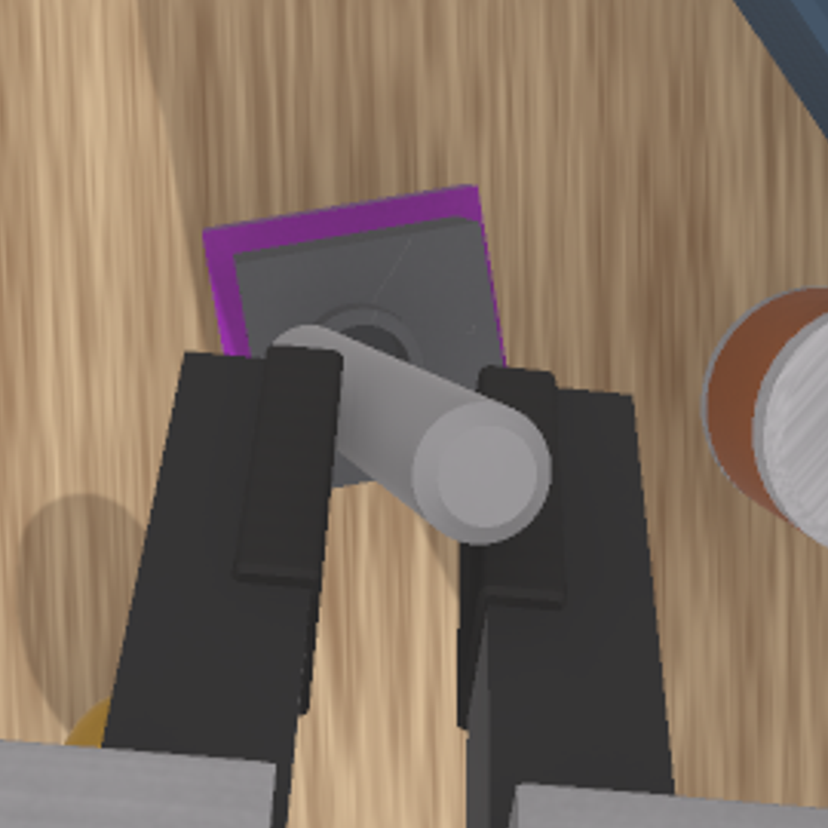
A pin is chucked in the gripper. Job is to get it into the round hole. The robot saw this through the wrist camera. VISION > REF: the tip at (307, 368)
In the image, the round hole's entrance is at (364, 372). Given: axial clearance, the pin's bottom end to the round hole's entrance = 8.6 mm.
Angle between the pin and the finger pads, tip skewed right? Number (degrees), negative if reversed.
-10
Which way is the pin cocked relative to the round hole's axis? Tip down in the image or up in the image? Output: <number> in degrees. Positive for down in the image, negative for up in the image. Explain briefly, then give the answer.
Tip at (307, 368)
50 mm back along its center line: (398, 423)
If it were straight, that would be at (338, 437)
The difference has a component of 12.2 px up in the image
At about 11.71 px/mm, that's 12.2 / 11.71 = 1.0 mm
Its tail end leans asin(1.0 / 50) = 1° that way, so its tip points down in the image
Final answer: +1
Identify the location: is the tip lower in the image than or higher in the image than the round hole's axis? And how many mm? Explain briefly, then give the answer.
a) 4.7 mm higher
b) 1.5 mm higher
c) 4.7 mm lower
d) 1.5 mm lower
Tip at (307, 368), round hole at (364, 372)
Gap along the axis ≈ 8.6 mm
Pushed straight in, it lands at (303, 360)
Its miss has a component of 12.7 px up in the image
Scale that way ≈ 8.59 px/mm
Offset = 12.7 / 8.59 = 1.5 mm
Final answer: b
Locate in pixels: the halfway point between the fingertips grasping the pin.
(403, 426)
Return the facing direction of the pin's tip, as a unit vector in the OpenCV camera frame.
[-0.24, -0.07, 0.97]
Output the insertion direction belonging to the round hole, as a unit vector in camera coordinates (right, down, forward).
[-0.14, -0.09, 0.99]
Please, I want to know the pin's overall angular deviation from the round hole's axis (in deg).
6
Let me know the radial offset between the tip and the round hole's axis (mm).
7.2
